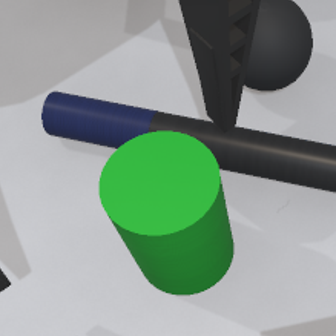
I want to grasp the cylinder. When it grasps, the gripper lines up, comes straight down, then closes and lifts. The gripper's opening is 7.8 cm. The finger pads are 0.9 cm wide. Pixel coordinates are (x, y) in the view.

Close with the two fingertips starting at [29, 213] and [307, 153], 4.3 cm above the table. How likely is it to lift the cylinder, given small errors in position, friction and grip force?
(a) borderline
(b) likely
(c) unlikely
b
